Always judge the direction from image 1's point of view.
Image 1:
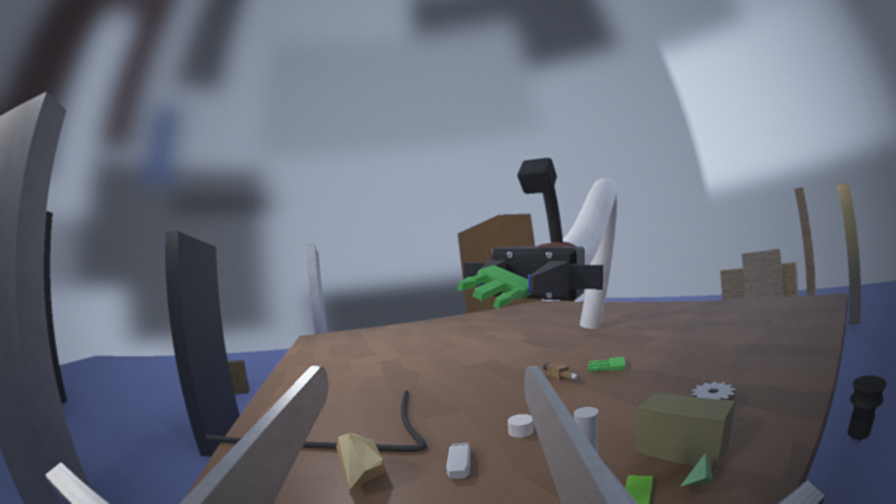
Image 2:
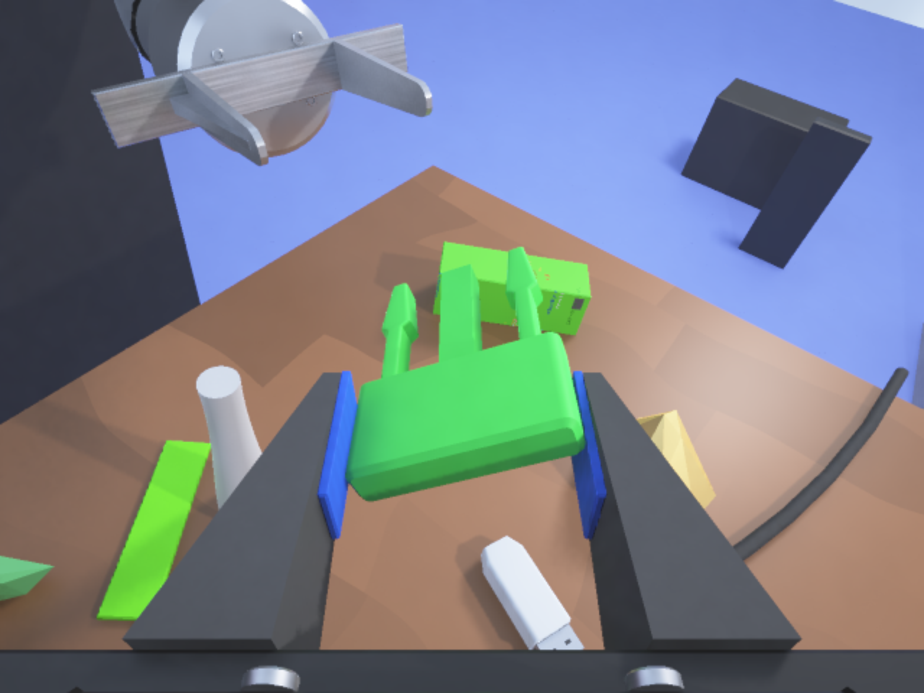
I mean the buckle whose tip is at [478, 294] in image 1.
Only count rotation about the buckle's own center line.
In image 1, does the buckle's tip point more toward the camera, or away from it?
toward
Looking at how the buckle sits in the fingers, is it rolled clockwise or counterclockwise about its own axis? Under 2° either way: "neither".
clockwise
